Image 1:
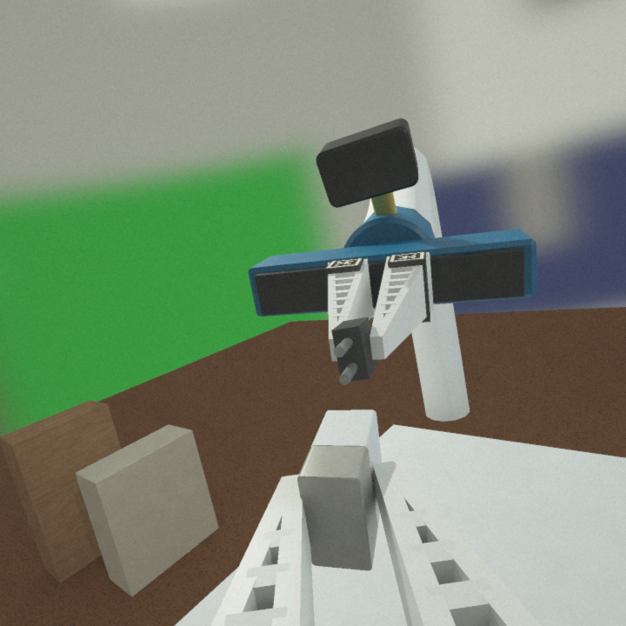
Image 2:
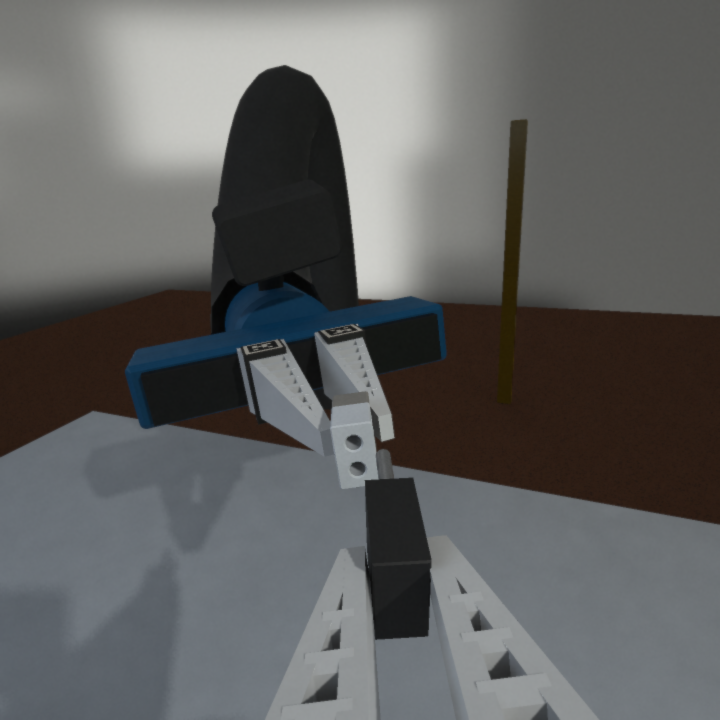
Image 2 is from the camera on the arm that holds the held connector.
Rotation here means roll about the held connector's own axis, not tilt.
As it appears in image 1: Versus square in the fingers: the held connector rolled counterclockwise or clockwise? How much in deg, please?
Counterclockwise, 6°
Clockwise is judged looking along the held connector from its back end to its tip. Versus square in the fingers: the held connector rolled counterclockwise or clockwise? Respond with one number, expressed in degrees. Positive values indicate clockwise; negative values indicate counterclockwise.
6
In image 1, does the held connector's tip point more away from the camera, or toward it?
Toward
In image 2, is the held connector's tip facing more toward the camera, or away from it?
Away
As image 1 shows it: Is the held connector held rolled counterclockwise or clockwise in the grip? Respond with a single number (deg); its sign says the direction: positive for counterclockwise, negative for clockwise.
6
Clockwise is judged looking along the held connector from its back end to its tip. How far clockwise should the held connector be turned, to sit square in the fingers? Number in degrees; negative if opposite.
-6
